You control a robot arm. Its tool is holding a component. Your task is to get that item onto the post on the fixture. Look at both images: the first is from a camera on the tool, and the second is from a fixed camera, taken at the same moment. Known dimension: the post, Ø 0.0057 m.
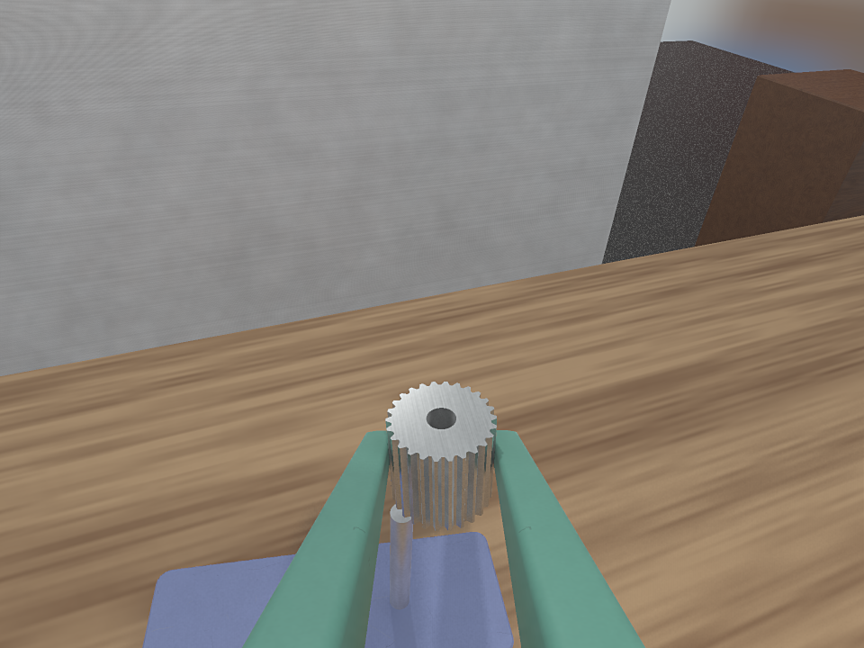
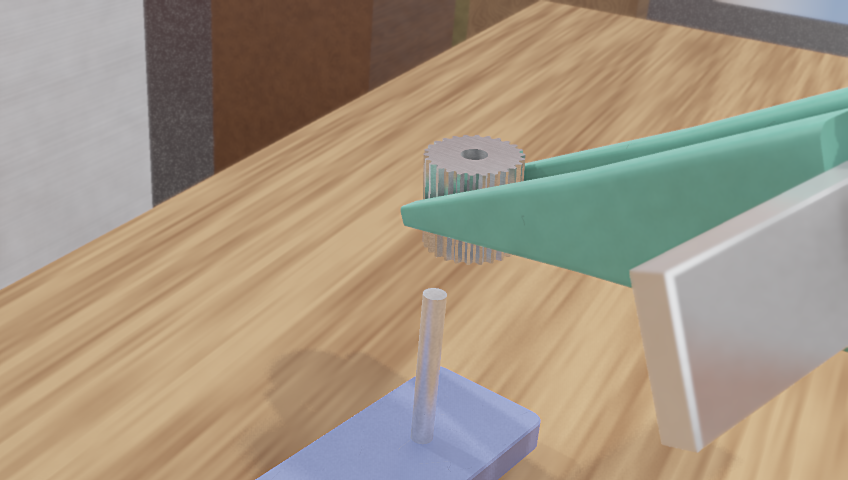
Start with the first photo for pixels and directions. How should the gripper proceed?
Swing the component's top 4° right, pivoting on its leading end. Shift the component 9.0 mm left and 1.1 mm to the far side. Then slide it straight on.
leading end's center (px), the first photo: (441, 487)
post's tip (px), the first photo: (402, 512)
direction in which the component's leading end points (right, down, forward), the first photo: [0.01, 0.81, 0.59]
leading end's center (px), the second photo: (471, 240)
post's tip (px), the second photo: (434, 294)
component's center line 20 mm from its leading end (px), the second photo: (474, 162)
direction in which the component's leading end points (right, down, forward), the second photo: [-0.01, 0.88, 0.47]
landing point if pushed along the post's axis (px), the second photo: (466, 286)
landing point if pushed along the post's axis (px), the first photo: (438, 518)
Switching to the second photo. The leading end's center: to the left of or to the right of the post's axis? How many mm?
right, 7.2 mm
